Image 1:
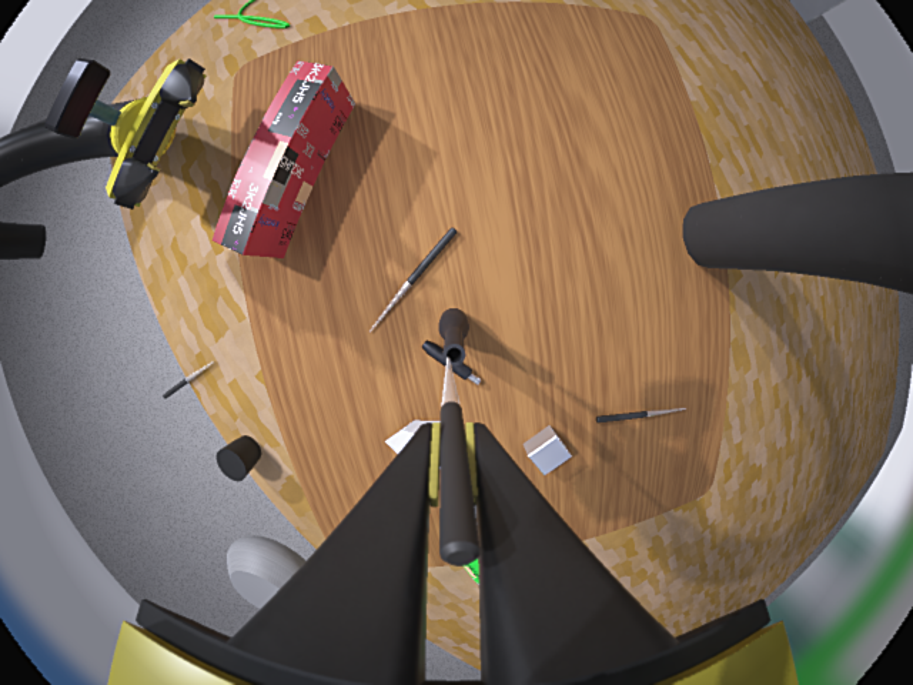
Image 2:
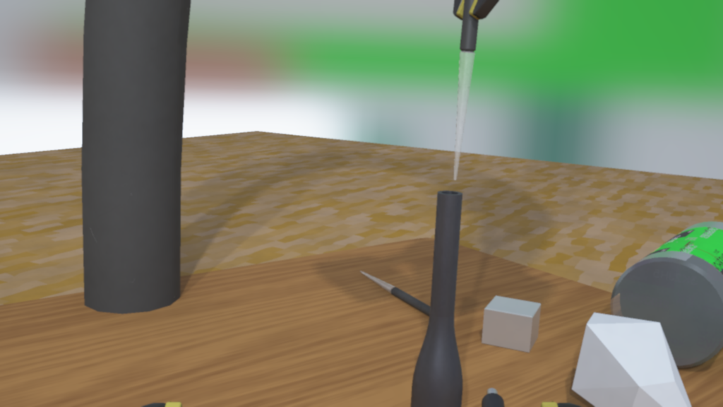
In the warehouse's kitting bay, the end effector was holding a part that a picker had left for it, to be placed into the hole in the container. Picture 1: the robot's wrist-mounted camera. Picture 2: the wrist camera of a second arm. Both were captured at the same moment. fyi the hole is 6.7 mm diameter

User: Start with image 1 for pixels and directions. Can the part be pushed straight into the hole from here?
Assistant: Not yet. Swing the part's rear end 3 degrees toward the top of the picture, pivoting on its tip. Shift the part 3 mm to the right. Then push it straight in.
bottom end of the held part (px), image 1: (448, 358)
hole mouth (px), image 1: (454, 355)
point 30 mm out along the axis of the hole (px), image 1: (454, 374)
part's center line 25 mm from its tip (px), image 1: (449, 379)
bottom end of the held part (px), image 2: (454, 179)
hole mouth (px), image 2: (450, 192)
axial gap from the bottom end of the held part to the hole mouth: 6 mm
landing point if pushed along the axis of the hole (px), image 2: (454, 193)
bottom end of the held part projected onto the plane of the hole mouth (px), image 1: (448, 355)

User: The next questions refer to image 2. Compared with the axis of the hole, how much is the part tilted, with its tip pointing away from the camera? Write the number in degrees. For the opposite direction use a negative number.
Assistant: -3

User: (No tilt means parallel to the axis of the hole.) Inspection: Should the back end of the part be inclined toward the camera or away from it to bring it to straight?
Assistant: The back end should be inclined 3° toward the camera.

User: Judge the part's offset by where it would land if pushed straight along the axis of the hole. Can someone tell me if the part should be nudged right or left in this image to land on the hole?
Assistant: It should be nudged left.

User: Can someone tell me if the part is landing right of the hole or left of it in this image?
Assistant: It's landing right of it.
